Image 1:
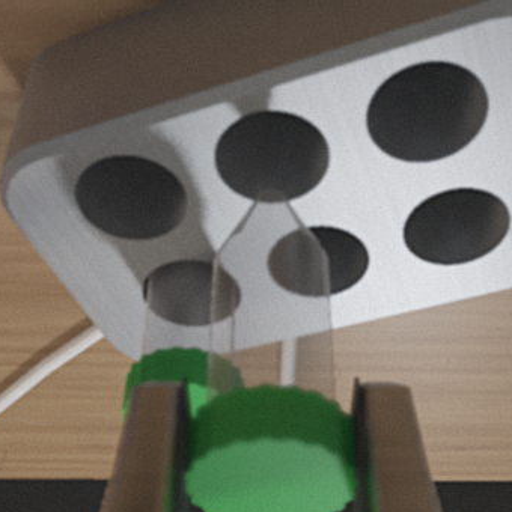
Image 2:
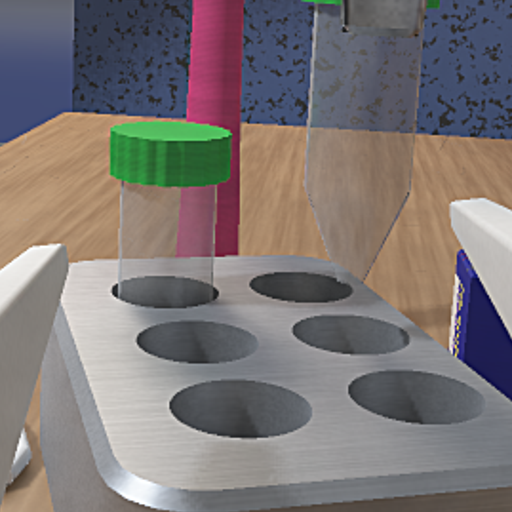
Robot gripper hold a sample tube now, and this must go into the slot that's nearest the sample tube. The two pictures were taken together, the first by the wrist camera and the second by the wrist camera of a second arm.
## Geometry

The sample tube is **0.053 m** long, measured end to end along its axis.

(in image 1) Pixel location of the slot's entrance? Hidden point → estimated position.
(272, 159)
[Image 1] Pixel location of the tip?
(271, 198)
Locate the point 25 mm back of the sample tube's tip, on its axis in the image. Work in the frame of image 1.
(271, 316)
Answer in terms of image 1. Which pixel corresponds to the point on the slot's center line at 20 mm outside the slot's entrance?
(272, 243)
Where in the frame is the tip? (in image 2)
(350, 280)
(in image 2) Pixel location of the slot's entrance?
(350, 333)
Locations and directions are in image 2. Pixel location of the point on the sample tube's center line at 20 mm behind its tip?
(358, 160)
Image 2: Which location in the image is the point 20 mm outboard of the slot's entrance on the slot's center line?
(359, 216)
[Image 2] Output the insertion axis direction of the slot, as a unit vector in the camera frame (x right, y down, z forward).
[-0.05, 0.98, 0.20]
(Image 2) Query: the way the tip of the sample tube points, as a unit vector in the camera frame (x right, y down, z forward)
[-0.05, 0.98, 0.19]
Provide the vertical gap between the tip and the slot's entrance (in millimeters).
9.0
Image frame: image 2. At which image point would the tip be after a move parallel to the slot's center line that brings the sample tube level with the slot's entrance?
(346, 333)
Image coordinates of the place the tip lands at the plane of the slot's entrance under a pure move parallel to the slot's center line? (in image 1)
(270, 162)
